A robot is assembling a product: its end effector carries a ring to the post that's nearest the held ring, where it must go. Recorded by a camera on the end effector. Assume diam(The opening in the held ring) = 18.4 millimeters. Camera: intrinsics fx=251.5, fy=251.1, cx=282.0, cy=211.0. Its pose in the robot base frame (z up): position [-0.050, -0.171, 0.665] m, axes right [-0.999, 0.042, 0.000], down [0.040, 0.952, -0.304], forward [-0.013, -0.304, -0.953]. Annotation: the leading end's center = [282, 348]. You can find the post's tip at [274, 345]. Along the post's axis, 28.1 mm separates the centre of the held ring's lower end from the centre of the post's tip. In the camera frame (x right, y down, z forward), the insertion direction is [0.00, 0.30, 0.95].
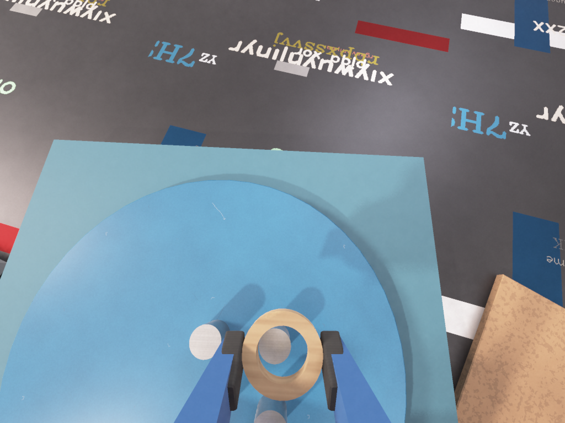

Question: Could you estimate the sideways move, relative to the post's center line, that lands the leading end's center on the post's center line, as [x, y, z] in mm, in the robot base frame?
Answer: [3.9, 4.1, 0.0]

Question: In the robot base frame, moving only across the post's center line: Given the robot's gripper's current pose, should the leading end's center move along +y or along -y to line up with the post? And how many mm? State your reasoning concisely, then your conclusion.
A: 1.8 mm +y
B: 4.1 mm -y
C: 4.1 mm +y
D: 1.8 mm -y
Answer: Move right ≈ -3.7 mm, along [-1.00, 0.04, 0.00]
Move down in the image ≈ 4.2 mm, along [0.04, 1.00, 0.00]
y: -3.7 × 0.04 + 4.2 × 1.0 = 4.1 mm
Answer: C

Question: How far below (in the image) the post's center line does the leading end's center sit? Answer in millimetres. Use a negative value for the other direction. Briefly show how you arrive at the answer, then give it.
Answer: Leading end at [282, 348], post at [274, 345]
Gap along the axis ≈ 28.1 mm
Pushed straight on, it lands at [282, 336]
Its miss has a component of 9.9 px up in the image
Scale that way ≈ 2.33 px/mm
Offset = 9.9 / 2.33 = 4.2 mm
Answer: -4.2

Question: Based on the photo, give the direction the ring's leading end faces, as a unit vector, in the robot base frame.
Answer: [-0.03, -0.07, -1.00]
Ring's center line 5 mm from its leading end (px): [282, 352]
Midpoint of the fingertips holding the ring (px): [282, 341]
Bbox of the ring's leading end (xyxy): [244, 308, 320, 392]
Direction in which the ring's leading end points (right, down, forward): [0.03, 0.24, 0.97]
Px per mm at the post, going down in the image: 2.4
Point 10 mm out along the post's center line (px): [274, 350]
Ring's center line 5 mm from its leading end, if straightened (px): [282, 351]
